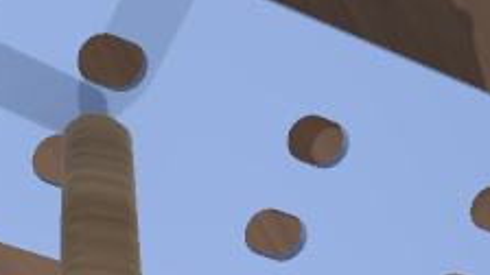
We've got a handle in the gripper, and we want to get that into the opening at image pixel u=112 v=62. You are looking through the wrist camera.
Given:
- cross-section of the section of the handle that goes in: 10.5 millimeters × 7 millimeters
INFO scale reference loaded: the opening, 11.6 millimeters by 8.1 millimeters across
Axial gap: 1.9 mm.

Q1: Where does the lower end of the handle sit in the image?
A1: (96, 125)
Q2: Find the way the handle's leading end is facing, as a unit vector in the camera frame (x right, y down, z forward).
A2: [-0.06, -0.40, 0.91]
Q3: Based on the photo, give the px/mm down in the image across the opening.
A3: 6.3
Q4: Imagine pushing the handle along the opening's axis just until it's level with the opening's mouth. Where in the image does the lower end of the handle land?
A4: (93, 122)
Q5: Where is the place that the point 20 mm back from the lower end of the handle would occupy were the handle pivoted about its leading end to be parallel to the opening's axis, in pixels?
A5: (136, 169)
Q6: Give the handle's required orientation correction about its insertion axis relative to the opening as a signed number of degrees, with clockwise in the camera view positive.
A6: 14°
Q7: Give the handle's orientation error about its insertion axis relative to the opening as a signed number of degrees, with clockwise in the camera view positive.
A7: -14°
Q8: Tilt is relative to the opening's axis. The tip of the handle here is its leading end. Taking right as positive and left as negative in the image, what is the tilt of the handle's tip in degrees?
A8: 15°
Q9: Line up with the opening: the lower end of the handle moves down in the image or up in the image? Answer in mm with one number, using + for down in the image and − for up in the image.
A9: -9.1
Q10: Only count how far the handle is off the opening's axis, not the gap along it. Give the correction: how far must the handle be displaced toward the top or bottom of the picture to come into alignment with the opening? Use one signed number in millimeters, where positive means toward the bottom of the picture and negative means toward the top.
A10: -9.1 mm
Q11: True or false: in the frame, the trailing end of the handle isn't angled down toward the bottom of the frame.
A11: False
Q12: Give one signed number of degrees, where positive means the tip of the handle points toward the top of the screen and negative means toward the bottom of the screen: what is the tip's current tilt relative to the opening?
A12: 12
